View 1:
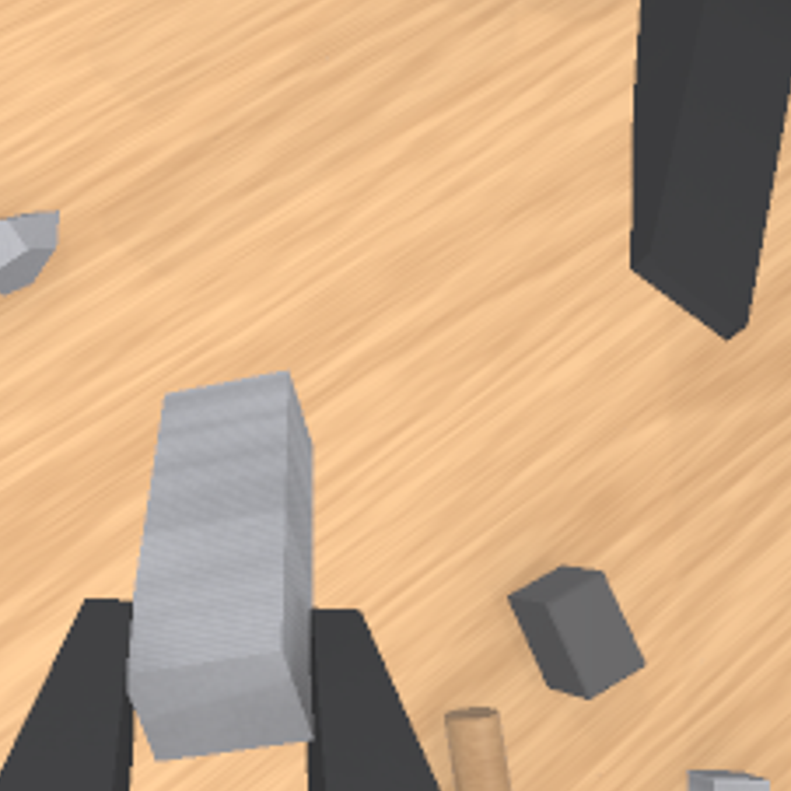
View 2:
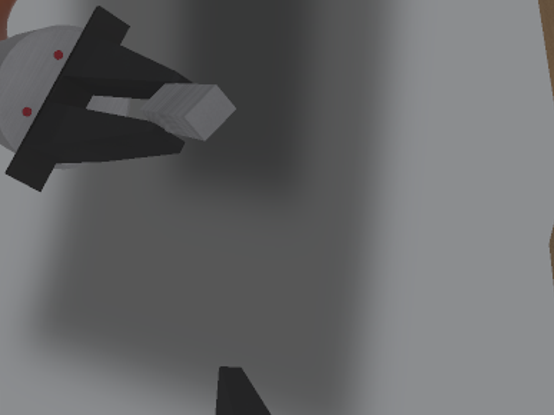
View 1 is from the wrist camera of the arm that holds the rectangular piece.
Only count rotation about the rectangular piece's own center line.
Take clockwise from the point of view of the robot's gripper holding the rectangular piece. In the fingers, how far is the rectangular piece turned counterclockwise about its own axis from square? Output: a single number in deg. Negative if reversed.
17
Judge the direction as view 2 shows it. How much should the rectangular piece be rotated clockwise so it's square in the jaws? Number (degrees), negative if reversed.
-17
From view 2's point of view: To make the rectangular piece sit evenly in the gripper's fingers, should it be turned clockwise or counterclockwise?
Counterclockwise
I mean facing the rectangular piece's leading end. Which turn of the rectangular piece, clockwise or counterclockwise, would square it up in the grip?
Counterclockwise
